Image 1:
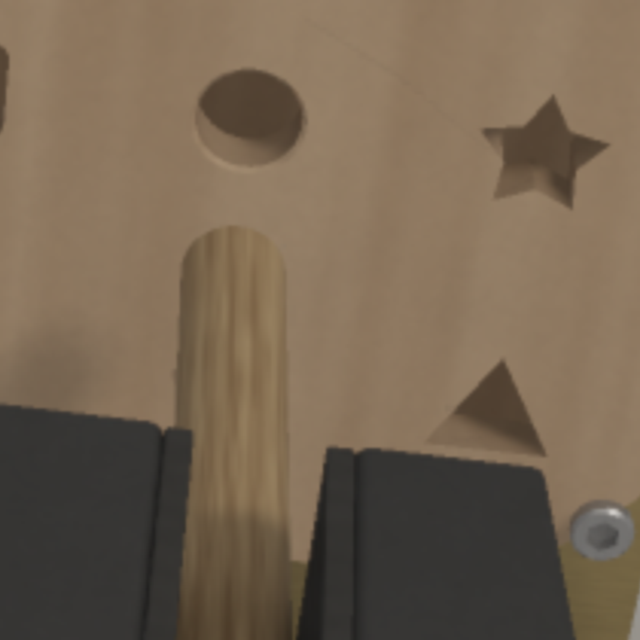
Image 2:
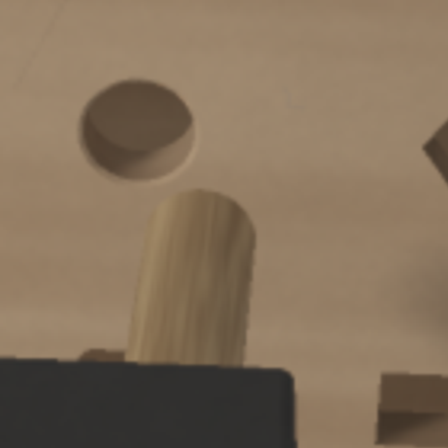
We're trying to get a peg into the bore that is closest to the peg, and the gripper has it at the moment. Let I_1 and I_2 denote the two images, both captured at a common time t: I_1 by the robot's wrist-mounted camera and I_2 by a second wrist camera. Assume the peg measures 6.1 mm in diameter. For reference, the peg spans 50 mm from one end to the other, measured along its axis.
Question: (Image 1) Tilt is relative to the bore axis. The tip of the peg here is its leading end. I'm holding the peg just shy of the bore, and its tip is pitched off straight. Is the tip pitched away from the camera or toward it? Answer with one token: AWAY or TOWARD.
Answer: AWAY
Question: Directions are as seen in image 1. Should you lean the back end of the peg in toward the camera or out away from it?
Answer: away
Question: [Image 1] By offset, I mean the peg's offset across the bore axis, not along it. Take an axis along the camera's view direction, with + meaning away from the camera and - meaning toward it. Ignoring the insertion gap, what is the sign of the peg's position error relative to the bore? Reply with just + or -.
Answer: +
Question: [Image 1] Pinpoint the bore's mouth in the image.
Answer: (248, 121)
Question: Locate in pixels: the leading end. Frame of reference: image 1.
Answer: (233, 272)
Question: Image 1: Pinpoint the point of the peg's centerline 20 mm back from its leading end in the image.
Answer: (231, 451)
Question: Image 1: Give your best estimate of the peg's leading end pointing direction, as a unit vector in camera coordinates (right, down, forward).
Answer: [-0.01, -0.52, 0.86]
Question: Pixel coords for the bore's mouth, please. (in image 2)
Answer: (138, 133)
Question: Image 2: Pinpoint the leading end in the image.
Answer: (200, 238)
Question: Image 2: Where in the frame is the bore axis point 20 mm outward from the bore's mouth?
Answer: (121, 310)
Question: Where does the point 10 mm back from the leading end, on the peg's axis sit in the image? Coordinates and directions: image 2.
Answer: (188, 329)
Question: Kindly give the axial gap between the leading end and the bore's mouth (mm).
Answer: 11.6
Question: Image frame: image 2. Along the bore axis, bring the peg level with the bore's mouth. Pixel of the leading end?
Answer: (206, 139)
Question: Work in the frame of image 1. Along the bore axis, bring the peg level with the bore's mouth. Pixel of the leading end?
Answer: (238, 177)
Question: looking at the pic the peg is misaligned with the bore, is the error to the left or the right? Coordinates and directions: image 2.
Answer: to the right
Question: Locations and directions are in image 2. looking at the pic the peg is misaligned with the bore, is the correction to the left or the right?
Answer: to the left
